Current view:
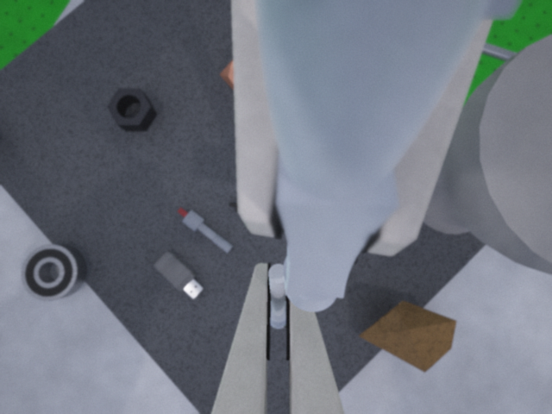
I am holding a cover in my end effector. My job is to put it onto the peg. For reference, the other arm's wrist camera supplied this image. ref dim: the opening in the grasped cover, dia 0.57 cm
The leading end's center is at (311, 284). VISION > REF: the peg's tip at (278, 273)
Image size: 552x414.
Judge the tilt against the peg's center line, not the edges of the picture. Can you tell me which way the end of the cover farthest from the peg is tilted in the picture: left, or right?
Left

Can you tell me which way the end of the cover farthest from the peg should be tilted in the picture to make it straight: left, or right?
Right

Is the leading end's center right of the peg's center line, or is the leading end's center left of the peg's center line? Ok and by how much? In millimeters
right, 8 mm

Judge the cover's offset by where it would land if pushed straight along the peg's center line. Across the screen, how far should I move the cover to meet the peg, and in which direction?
8 mm to the left

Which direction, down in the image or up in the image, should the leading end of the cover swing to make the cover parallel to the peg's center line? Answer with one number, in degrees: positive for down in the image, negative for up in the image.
-2

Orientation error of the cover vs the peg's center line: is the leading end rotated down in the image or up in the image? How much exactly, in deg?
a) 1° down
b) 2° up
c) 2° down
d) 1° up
c

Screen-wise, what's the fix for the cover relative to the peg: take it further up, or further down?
Take it further up on the screen.

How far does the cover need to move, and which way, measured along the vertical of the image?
5 mm toward the top
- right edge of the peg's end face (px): (288, 273)
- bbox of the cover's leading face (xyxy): [284, 258, 338, 312]
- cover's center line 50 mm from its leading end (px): (335, 154)
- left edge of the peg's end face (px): (268, 273)
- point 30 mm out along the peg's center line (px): (278, 231)

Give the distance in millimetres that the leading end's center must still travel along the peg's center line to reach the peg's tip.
Can't tell exactly when looking along the axis: roughly 6 to 17 mm. A look from the side would help.
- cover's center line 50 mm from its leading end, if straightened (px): (359, 168)
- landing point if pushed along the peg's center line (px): (308, 292)
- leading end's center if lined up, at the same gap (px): (278, 263)
